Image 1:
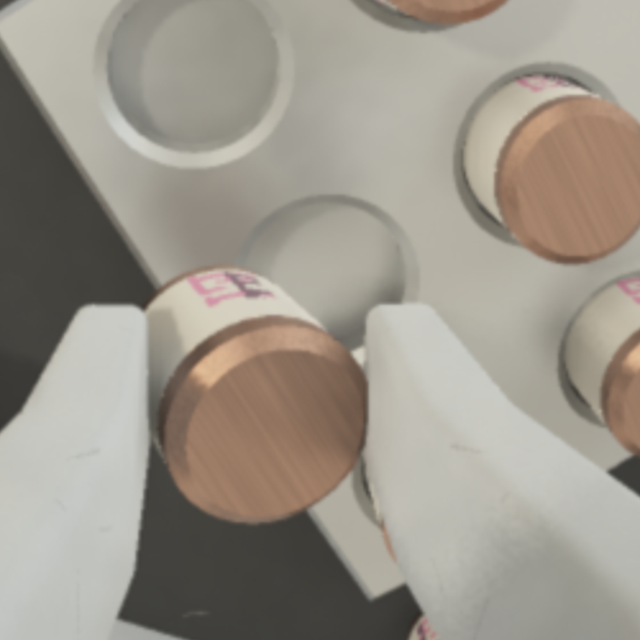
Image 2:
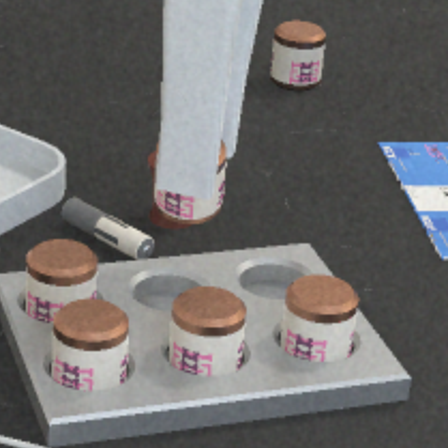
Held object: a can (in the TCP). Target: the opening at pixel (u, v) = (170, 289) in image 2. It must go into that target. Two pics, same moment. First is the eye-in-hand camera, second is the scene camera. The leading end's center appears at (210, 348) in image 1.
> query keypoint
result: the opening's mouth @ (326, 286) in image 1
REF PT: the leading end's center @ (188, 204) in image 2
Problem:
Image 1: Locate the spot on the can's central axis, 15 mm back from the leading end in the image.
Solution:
(241, 389)

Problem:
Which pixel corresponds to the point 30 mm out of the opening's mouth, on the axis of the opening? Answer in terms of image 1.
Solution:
(350, 361)

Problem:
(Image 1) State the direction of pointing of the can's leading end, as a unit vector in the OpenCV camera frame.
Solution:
[-0.26, -0.18, 0.95]

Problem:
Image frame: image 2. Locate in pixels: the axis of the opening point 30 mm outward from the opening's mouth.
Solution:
(175, 218)

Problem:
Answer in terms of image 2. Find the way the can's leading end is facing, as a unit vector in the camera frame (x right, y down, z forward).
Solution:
[-0.03, 0.69, 0.72]

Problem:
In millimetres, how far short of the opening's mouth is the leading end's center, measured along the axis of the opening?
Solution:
26 mm

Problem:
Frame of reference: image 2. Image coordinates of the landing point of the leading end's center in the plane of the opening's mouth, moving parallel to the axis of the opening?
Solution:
(183, 264)

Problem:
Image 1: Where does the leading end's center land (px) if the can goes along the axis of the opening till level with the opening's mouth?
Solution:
(209, 285)

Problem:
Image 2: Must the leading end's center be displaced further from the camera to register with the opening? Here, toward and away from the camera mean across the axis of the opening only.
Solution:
No

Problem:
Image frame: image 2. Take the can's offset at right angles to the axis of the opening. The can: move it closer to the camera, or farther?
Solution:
Closer

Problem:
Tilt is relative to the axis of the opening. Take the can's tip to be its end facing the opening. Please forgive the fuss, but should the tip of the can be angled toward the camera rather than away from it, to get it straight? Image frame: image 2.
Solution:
Yes

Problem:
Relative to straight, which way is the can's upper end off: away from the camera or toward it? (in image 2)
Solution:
Its upper end is off toward the camera.
